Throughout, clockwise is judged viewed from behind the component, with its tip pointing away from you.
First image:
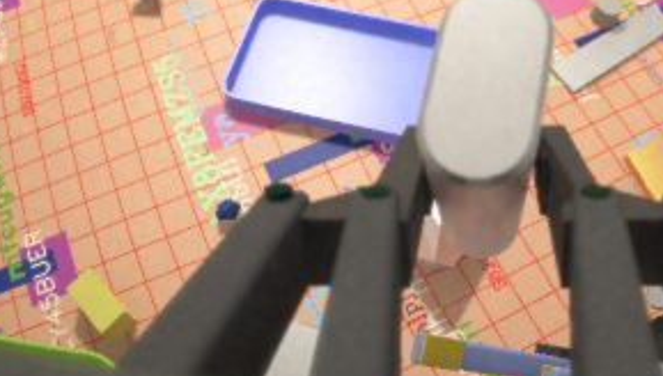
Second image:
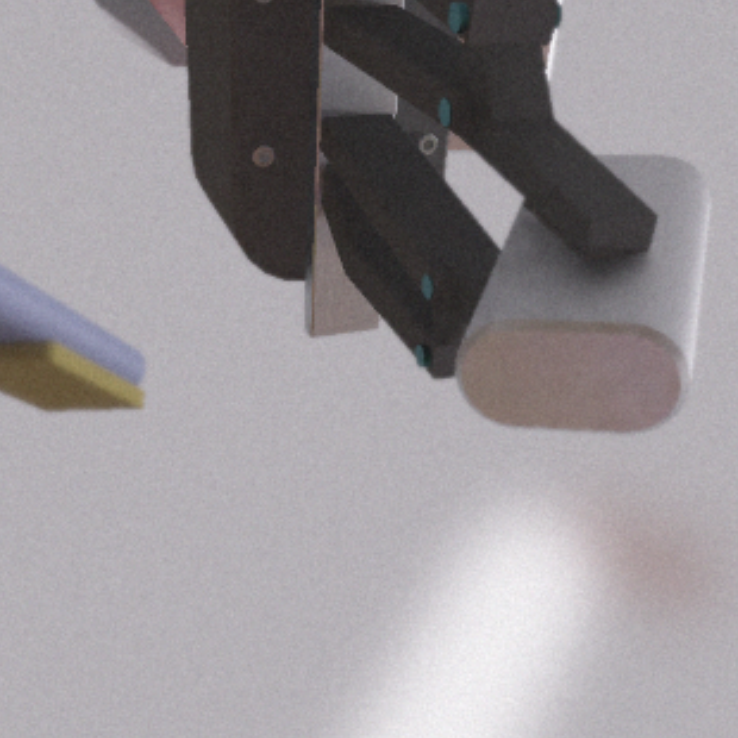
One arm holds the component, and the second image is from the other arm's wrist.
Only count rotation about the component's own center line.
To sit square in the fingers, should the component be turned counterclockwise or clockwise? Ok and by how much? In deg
Counterclockwise, 10°
